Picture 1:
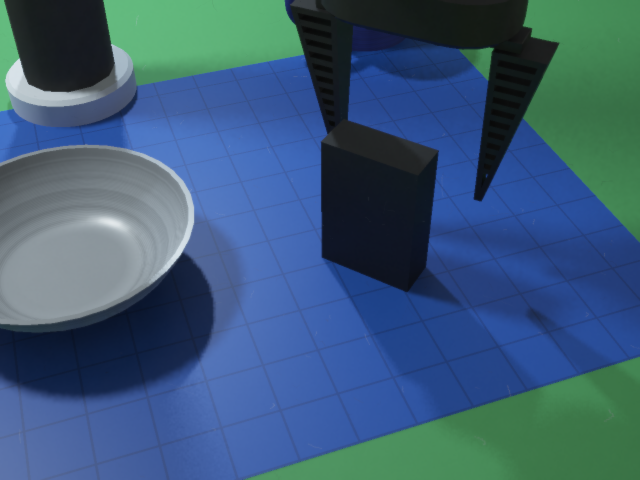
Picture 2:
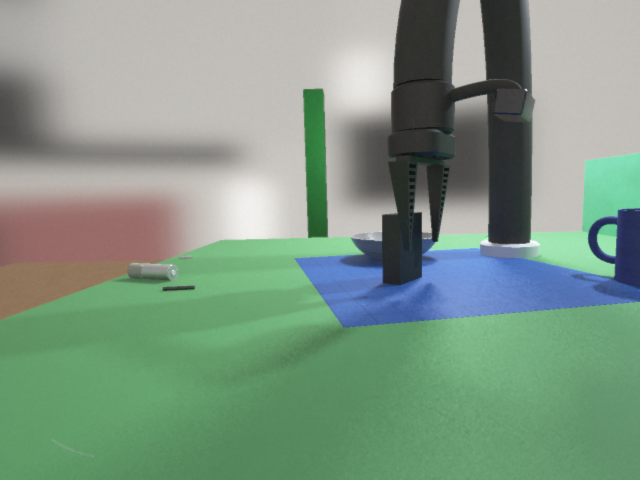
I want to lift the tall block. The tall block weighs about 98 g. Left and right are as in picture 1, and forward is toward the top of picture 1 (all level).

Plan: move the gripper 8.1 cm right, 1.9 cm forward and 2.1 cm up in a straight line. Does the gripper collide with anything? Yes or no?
No
